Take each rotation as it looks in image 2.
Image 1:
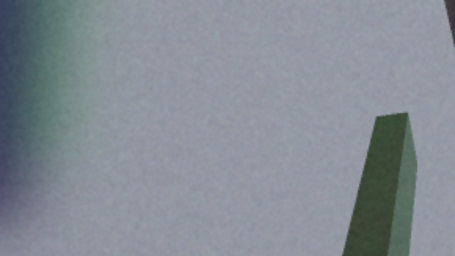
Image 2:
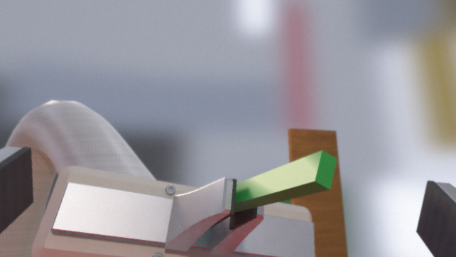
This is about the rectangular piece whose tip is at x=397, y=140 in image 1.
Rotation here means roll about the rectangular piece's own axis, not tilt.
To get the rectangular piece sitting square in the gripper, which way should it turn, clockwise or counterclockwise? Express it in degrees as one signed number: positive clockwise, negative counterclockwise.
-15
